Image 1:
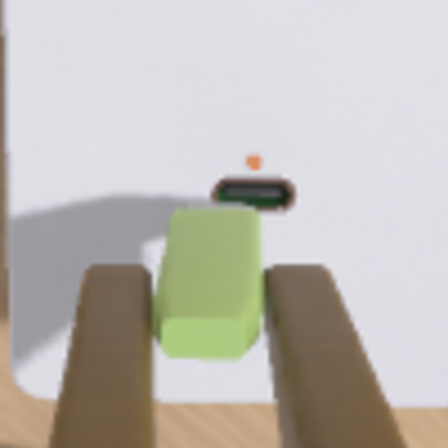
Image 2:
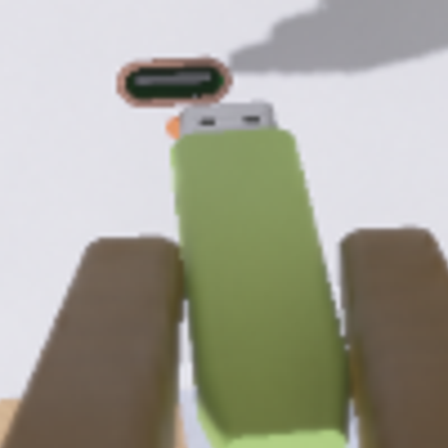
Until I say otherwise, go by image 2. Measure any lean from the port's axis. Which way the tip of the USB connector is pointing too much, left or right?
It points too much to the left.
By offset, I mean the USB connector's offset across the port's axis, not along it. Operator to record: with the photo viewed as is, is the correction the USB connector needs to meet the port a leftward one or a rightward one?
Leftward
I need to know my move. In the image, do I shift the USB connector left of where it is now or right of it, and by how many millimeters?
Left of it, 4.4 mm
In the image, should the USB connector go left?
Yes
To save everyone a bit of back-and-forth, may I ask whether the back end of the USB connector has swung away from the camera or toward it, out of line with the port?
Away
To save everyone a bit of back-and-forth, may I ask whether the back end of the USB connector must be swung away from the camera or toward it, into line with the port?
Toward
